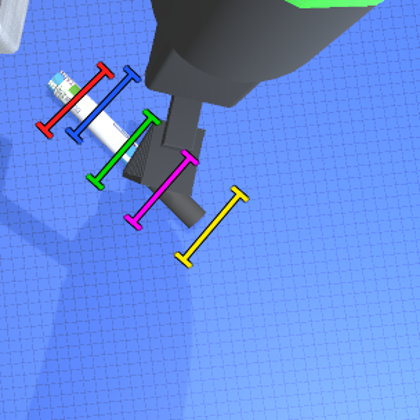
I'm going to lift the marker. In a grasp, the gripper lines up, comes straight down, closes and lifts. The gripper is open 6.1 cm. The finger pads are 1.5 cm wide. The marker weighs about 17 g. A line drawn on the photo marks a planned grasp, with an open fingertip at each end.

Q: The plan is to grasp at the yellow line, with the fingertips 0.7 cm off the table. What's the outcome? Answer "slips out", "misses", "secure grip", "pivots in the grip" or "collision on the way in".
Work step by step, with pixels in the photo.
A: Open fingertips: [183, 259] and [239, 193]
Way in: clear.
Between the pads: nothing. They close 0.2 cm to the side of it.
Answer: misses
